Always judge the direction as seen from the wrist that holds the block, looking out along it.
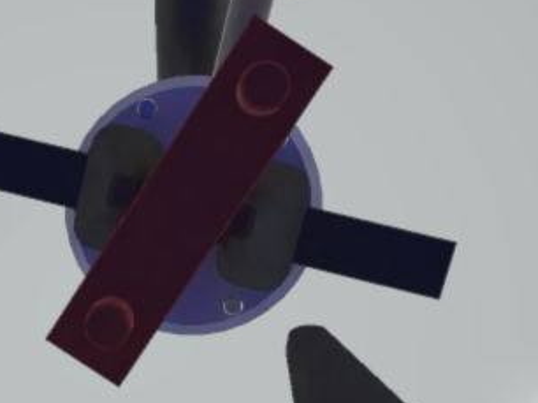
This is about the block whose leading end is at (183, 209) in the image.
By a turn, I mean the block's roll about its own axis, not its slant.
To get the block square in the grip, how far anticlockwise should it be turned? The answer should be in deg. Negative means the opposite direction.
-19
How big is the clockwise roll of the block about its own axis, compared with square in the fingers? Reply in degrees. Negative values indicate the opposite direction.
-19
